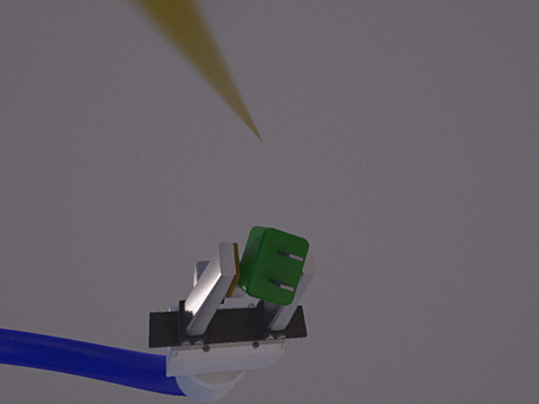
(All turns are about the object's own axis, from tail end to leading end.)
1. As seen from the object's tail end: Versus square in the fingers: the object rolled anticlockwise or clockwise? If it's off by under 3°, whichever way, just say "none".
Anticlockwise
